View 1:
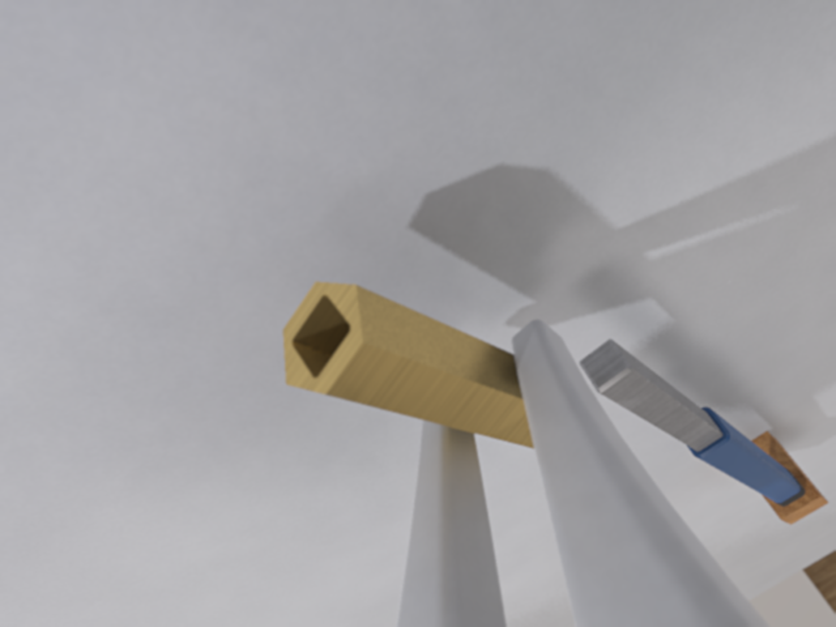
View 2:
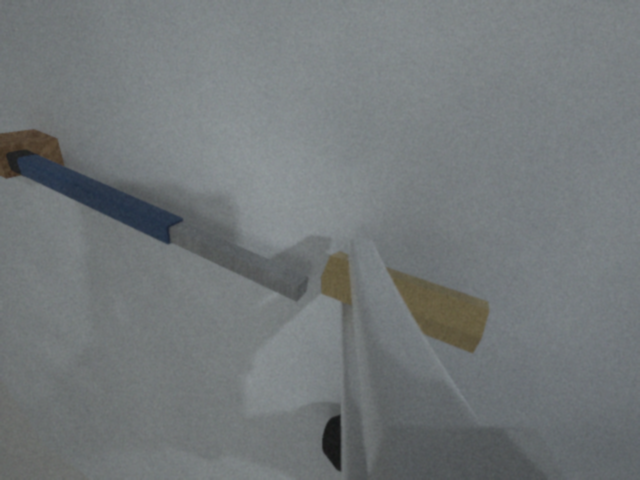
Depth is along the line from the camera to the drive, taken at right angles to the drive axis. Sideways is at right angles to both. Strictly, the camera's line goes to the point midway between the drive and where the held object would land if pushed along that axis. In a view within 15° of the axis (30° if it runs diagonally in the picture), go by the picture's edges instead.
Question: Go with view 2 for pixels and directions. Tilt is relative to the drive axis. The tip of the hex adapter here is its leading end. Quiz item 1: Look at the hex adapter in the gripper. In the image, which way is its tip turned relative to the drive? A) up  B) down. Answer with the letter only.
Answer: B
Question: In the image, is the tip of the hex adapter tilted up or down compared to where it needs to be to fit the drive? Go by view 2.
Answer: down
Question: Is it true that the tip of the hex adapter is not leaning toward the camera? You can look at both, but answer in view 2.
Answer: Yes
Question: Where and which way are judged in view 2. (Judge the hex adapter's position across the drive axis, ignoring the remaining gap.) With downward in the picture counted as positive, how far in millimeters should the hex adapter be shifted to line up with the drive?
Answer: +7.8 mm
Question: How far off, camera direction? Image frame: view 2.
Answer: 8.6 mm too close to the camera.
